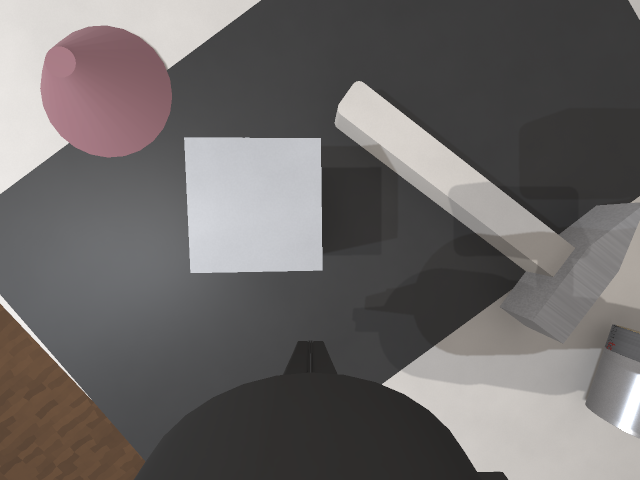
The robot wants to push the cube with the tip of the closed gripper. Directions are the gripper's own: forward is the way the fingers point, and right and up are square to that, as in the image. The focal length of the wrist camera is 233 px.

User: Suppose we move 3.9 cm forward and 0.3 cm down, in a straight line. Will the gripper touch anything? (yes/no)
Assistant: no
